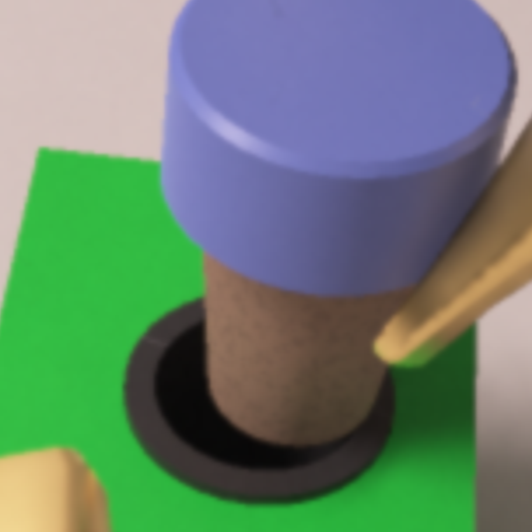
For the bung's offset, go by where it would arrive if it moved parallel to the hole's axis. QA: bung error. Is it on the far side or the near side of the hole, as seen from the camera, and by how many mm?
Far side, 1.5 mm
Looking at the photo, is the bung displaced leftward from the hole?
No
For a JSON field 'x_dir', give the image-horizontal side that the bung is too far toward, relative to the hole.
right
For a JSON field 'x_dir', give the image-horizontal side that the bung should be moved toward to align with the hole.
left
